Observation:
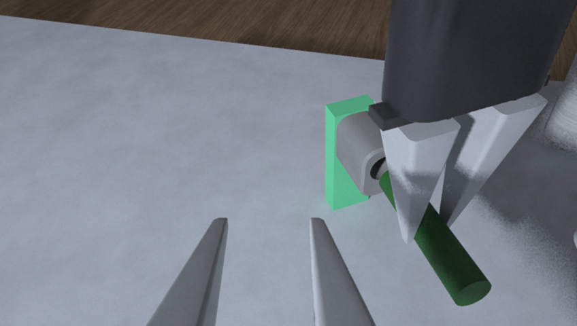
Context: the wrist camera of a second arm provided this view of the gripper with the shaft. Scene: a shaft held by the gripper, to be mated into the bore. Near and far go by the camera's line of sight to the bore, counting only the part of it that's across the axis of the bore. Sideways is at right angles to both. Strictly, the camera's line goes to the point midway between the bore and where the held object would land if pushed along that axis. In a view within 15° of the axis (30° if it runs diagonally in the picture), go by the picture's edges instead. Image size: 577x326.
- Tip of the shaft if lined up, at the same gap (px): (391, 177)
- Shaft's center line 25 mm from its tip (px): (409, 202)
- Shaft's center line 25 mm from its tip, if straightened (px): (412, 203)
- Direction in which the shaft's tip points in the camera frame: [-0.25, -0.60, 0.76]
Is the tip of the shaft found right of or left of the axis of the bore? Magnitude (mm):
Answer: 0 mm
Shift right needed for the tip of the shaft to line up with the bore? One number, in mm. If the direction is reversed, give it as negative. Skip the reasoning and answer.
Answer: 0
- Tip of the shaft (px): (393, 178)
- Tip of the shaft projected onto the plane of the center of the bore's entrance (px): (385, 169)
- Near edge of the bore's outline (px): (378, 160)
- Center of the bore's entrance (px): (384, 168)
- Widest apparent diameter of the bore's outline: 31 px
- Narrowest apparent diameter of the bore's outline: 19 px
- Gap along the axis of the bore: 11 mm
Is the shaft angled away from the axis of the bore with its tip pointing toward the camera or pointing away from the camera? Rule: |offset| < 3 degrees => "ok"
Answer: Away
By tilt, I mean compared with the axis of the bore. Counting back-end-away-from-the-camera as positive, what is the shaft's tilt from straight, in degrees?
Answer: -6 degrees
